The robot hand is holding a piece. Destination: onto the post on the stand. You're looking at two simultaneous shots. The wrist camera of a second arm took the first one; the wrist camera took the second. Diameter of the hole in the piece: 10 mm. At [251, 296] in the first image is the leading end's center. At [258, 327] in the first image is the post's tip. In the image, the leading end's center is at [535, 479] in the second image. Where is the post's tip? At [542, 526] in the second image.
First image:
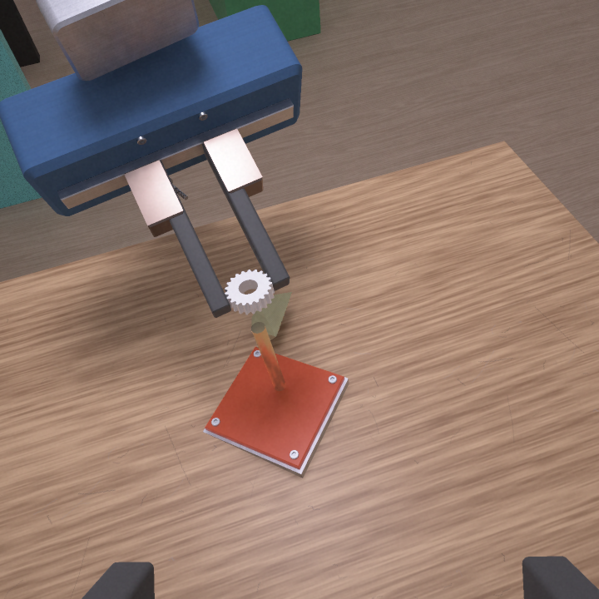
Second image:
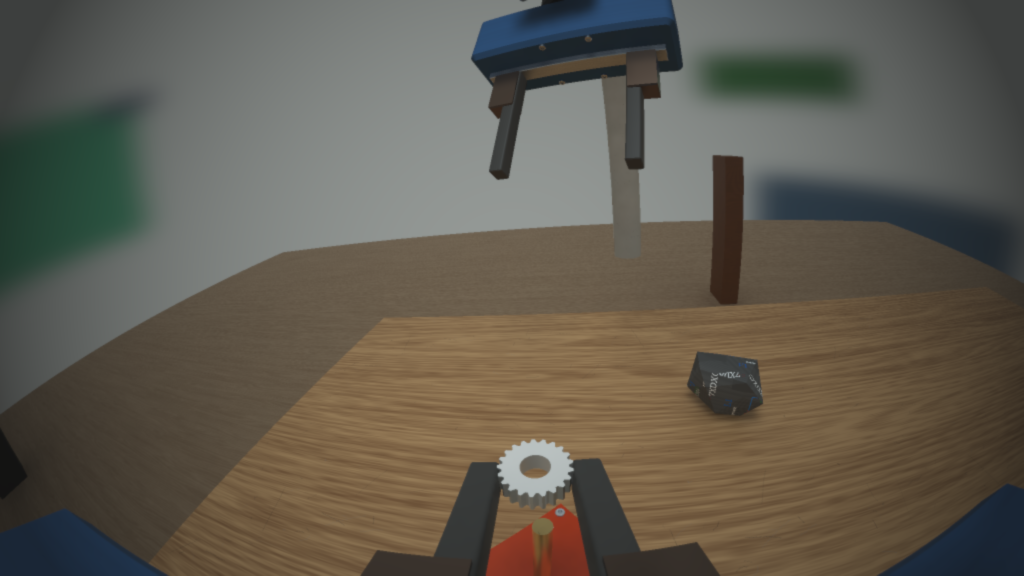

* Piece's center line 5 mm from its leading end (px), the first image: [249, 289]
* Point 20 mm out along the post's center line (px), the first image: [249, 304]
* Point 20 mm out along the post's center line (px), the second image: [542, 496]
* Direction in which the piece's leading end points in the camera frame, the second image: [0.07, 0.91, 0.42]
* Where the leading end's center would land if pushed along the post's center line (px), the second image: [536, 522]
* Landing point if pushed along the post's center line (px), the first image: [262, 328]

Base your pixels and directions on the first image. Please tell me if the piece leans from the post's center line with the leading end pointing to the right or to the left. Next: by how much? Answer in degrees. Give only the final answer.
Left, 1°

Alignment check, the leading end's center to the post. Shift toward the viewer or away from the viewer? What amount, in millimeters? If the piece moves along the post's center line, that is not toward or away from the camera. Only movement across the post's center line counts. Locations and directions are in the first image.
Away, 1 mm

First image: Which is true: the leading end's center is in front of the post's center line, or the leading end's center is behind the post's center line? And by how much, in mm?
In front, 1 mm

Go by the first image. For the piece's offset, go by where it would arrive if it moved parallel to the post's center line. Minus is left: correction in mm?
-2 mm

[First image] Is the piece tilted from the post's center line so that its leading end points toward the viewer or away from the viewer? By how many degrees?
Toward, 1°

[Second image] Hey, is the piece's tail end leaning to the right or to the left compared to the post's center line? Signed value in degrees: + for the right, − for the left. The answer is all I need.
-1

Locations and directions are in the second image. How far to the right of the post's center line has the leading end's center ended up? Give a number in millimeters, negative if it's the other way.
-2

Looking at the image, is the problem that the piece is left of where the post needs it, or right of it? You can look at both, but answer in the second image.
It's left of it.

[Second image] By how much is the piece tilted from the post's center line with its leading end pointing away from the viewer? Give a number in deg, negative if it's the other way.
1

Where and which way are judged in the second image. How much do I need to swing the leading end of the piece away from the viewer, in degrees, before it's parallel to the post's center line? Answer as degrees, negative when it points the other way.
-1
